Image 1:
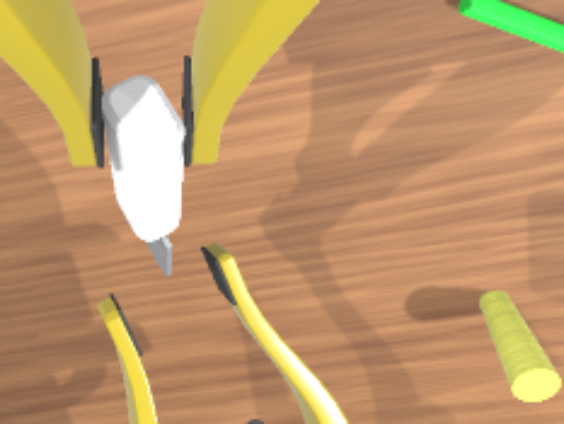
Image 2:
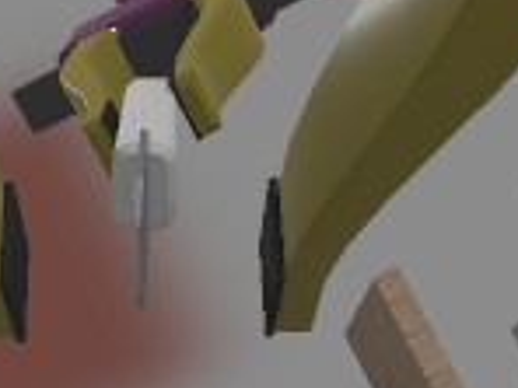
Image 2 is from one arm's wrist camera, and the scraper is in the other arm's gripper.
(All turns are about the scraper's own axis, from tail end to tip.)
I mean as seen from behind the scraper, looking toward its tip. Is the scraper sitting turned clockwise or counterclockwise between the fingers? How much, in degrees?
counterclockwise, 27°
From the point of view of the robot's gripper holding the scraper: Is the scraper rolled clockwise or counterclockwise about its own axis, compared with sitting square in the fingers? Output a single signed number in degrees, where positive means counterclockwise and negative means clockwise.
27
